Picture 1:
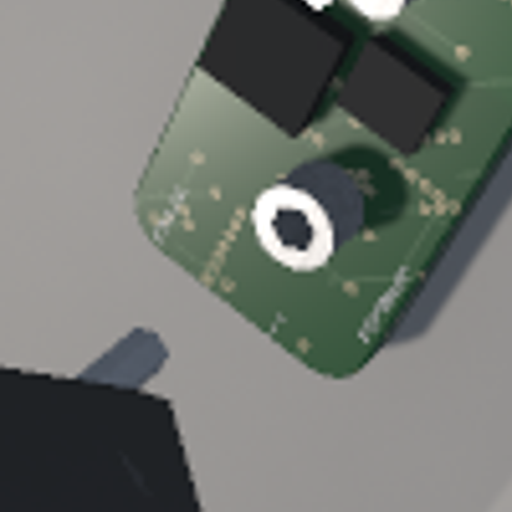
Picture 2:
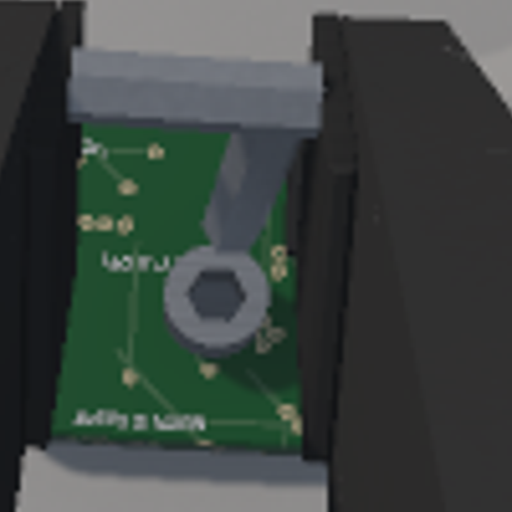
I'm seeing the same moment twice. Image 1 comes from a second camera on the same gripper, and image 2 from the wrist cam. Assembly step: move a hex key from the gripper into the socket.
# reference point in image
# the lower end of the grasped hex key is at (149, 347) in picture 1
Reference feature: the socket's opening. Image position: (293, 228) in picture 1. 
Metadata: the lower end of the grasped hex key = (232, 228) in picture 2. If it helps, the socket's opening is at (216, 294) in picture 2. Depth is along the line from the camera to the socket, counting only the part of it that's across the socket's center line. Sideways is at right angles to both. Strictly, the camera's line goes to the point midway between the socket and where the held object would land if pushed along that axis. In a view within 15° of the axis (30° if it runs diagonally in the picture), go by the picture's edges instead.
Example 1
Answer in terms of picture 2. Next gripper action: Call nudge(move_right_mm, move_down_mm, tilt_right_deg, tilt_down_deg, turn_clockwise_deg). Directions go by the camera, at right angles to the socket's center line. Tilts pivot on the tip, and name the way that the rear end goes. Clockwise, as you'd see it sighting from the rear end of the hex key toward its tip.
nudge(0.0, 0.3, -2, 0, 0)
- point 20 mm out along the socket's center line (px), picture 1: (164, 339)
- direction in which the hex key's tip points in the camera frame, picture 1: [0.60, -0.48, 0.64]
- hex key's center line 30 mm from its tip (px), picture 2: (280, 101)
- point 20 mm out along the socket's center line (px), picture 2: (230, 238)
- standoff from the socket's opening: 22 mm
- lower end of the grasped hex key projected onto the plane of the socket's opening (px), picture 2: (216, 291)
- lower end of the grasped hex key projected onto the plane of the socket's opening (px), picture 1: (290, 226)
